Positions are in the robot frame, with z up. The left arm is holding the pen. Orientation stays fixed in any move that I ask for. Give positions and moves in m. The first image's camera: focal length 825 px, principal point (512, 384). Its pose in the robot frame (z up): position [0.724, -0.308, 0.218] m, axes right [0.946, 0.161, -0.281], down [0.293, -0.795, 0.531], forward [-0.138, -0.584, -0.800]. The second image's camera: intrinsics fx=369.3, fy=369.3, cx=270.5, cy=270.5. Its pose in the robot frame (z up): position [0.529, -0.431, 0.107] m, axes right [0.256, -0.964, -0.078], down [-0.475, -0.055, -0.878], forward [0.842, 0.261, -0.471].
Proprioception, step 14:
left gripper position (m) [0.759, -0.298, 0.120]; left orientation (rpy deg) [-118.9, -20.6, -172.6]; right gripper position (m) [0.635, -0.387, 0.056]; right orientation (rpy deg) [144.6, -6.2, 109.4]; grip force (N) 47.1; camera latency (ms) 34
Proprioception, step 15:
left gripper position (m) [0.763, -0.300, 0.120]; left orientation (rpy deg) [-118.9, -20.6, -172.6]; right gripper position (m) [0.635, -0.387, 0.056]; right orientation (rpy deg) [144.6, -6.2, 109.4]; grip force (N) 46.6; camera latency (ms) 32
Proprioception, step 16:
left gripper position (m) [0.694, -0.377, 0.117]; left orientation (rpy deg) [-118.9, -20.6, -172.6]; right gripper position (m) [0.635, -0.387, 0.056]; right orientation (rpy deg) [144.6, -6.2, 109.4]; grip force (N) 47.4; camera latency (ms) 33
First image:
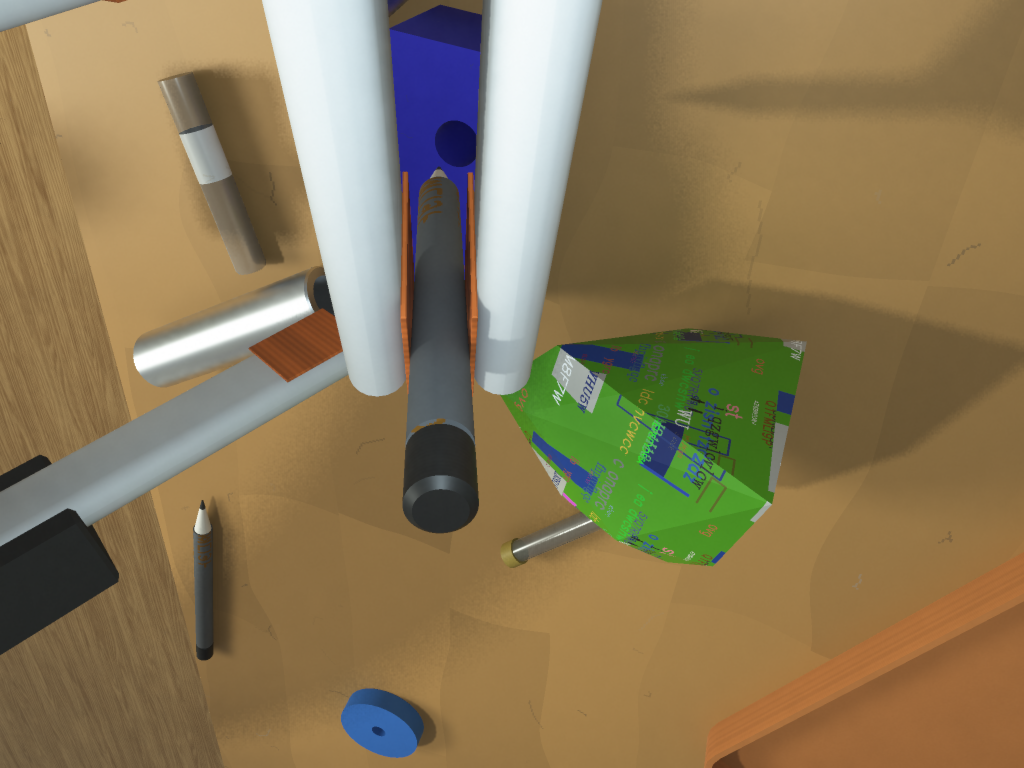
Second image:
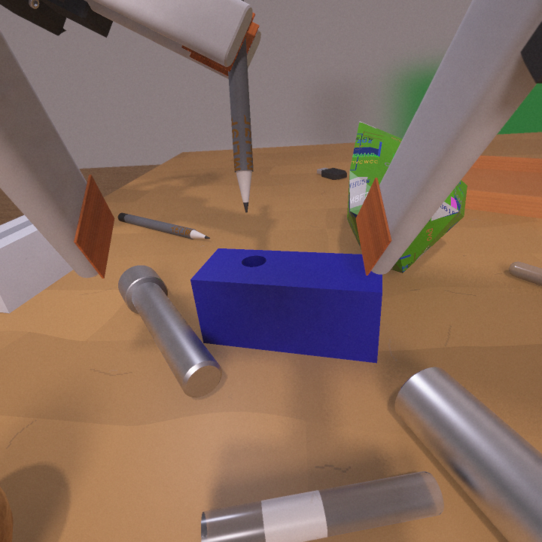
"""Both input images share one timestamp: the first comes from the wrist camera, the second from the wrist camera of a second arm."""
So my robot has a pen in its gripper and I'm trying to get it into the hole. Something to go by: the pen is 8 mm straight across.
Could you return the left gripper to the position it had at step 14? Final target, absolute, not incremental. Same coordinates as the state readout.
[0.759, -0.298, 0.120]
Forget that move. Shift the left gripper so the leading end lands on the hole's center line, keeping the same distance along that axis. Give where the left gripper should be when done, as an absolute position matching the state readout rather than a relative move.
[0.691, -0.379, 0.117]
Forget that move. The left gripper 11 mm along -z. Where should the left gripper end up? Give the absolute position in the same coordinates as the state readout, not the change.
[0.694, -0.377, 0.106]
